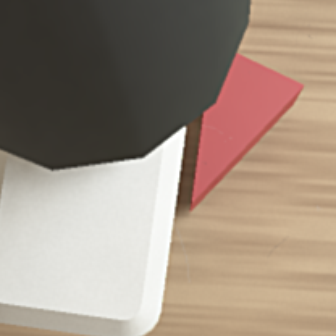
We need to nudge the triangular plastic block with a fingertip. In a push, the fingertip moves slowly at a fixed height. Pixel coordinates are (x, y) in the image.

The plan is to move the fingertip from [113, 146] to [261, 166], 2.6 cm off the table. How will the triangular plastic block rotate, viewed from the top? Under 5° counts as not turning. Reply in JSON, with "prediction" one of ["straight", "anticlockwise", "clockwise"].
{"prediction": "anticlockwise"}
